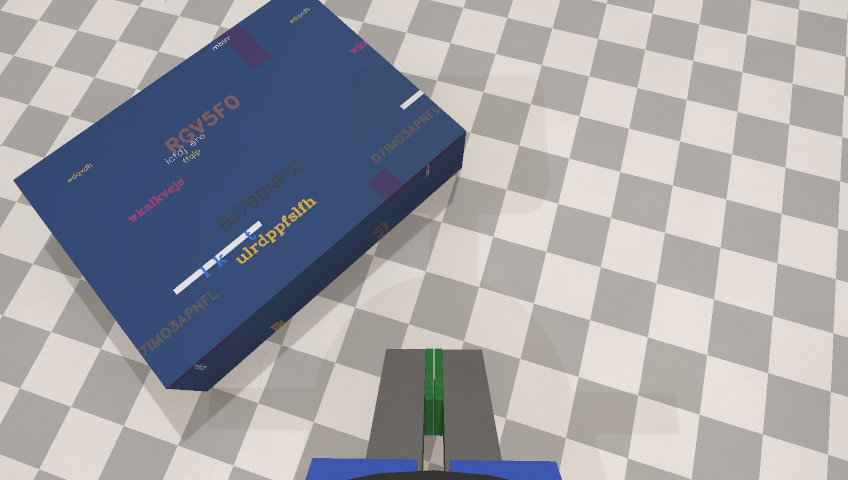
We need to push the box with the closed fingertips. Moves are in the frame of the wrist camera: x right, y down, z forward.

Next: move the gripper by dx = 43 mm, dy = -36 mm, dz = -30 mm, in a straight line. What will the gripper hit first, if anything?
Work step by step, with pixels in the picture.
Path of the gripper's tip: (433, 364) to (613, 246)
Height above the table: 10 mm to 50 mm
Nothing is in the way.
Answer: Nothing
